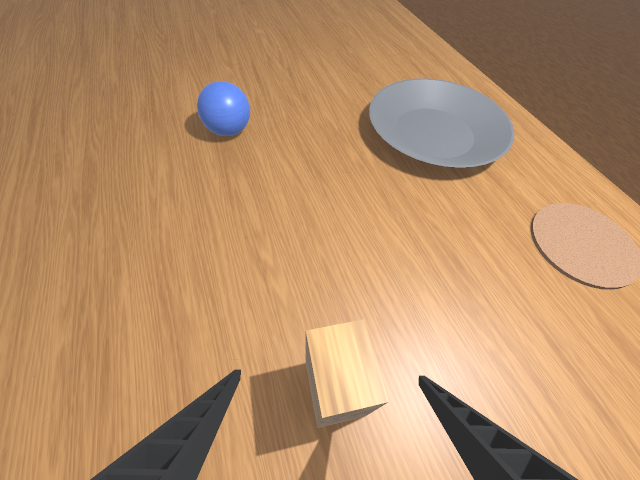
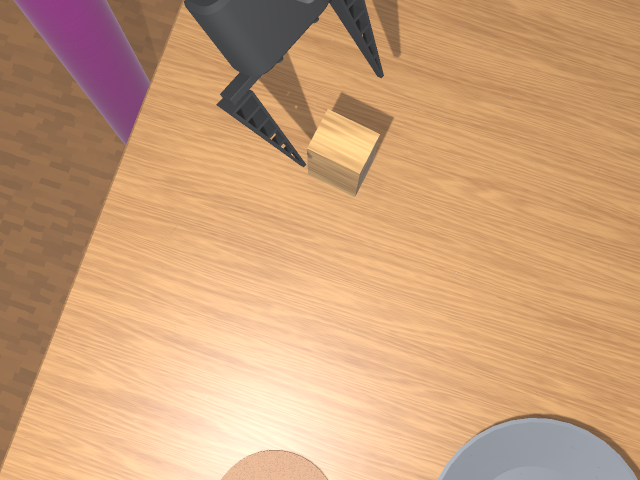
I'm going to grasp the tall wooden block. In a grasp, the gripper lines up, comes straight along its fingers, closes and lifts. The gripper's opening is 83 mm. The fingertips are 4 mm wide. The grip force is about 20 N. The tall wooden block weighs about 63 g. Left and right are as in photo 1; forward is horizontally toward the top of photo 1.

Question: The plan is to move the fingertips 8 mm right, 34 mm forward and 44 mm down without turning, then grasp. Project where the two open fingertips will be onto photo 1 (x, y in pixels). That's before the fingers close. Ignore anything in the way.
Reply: (272, 331) and (401, 336)

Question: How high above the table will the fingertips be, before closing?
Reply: 42 mm

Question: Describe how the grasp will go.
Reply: It's held firmly, and lifts cleanly.

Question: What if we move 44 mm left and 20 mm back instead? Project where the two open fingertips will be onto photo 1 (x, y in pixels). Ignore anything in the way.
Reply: (129, 424) and (325, 430)

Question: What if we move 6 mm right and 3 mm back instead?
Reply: (252, 380) and (431, 386)

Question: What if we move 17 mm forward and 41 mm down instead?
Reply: (256, 358) and (393, 363)
